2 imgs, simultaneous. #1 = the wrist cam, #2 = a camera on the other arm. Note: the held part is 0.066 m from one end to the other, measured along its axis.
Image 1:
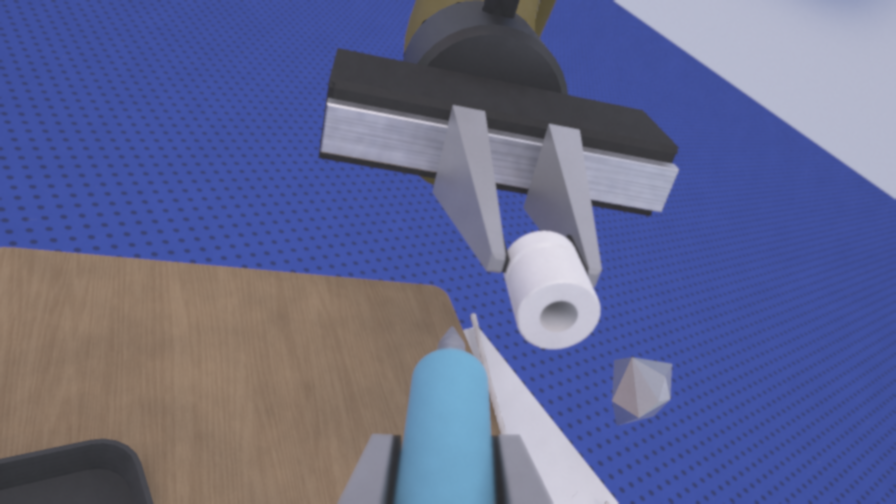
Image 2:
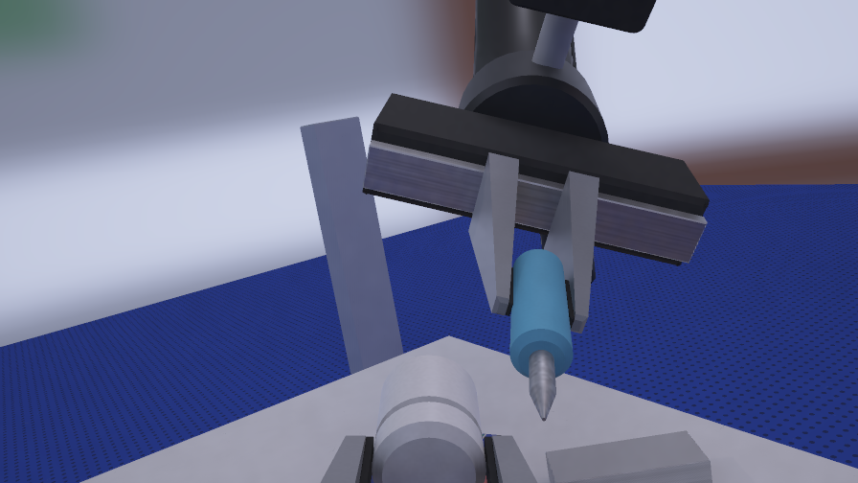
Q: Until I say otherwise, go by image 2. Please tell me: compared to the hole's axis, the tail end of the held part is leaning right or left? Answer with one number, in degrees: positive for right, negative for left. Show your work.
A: Tip at (543, 419)
50 mm back along its center line: (538, 296)
If it were straight, that would be at (514, 317)
The difference has a component of 27.0 px right
At about 3.63 px/mm, that's 27.0 / 3.63 = 7.4 mm
Its tail end leans asin(7.4 / 50) = 9° that way, so its tip points left
Final answer: +9

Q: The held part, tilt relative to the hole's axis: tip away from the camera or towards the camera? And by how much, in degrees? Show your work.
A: Tip at (543, 419)
50 mm back along its center line: (538, 296)
If it were straight, that would be at (514, 317)
The difference has a component of 19.0 px towards the camera
At about 3.3 px/mm, that's 19.0 / 3.3 = 5.8 mm
Its tail end leans asin(5.8 / 50) = 7° that way, so its tip points away from the camera
Final answer: Away, 7°

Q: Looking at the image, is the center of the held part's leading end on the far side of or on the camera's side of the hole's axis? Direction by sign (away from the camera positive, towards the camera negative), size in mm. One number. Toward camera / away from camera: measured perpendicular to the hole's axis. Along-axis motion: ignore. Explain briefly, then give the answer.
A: Image 2: tip at (543, 419), hole at (429, 397)
Image 1: tip at (452, 328), hole at (558, 316)
Let g be the gap along the axis, d the offset away from image 2's camera, and s the offset to the right in image 2
s ≈ 22.5 mm
In image 2 it looks -4.5 mm out along the axis: 0.52 g - 0.84 d + 0.14 s = -4.5
In image 1 it looks -5.2 mm out along the axis: 0.62 g + 0.58 d - 0.53 s = -5.2
Solving: g = 1.5 mm, d = 10.0 mm
Final answer: +10.0

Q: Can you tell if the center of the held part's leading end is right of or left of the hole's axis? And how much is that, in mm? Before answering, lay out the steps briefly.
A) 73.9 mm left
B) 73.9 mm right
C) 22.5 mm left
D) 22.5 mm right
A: Tip at (543, 419), hole at (429, 397)
Gap along the axis ≈ 1.5 mm
Pushed straight in, it lands at (545, 423)
Its miss has a component of 110.8 px right
Scale that way ≈ 4.93 px/mm
Offset = 110.8 / 4.93 = 22.5 mm
Final answer: D
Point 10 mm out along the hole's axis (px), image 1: (568, 343)
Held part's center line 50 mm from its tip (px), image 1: (445, 476)
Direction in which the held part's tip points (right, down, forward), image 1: [0.03, -0.36, 0.93]
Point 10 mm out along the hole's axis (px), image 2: (429, 372)
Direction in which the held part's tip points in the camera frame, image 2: [-0.13, 0.44, -0.89]
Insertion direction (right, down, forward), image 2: [0.00, 0.31, -0.95]
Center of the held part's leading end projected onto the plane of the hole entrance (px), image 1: (451, 324)
